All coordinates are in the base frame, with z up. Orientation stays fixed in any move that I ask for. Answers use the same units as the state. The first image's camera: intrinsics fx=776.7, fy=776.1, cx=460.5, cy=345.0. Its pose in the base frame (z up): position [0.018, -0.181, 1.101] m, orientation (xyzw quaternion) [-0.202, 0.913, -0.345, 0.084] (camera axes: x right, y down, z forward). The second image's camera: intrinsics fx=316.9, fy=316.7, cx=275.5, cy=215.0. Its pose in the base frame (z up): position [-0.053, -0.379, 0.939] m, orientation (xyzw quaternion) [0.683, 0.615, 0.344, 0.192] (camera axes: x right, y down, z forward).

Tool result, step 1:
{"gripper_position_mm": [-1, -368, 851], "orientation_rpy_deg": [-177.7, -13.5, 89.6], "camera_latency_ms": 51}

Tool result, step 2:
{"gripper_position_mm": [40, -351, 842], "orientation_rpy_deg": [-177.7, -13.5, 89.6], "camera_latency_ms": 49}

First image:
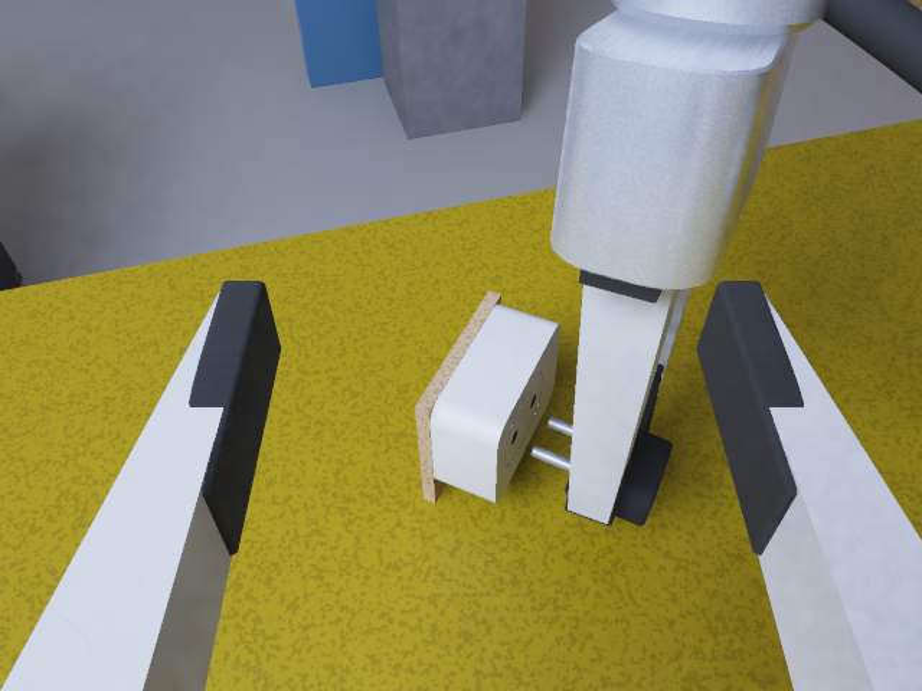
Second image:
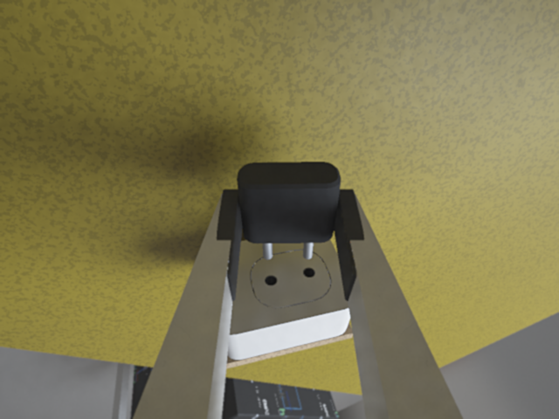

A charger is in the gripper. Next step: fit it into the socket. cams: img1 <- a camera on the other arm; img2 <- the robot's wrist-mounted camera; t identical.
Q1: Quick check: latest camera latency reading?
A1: 49 ms
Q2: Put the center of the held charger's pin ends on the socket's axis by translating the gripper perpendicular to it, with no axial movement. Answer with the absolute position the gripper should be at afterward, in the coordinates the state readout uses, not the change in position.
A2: [40, -351, 848]
